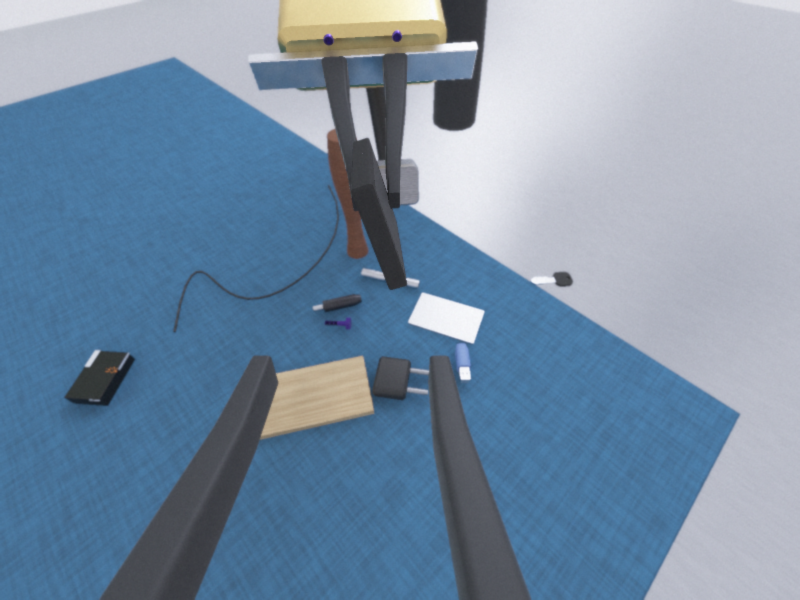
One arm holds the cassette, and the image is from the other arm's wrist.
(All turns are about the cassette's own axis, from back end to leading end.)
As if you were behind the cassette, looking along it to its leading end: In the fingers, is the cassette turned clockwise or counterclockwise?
Clockwise
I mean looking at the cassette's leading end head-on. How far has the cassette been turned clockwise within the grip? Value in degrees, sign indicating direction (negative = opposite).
-14
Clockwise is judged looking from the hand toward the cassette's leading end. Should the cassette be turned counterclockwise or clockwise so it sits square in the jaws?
Counterclockwise
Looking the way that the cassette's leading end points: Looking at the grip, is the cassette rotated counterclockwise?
No
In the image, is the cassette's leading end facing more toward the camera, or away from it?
Toward
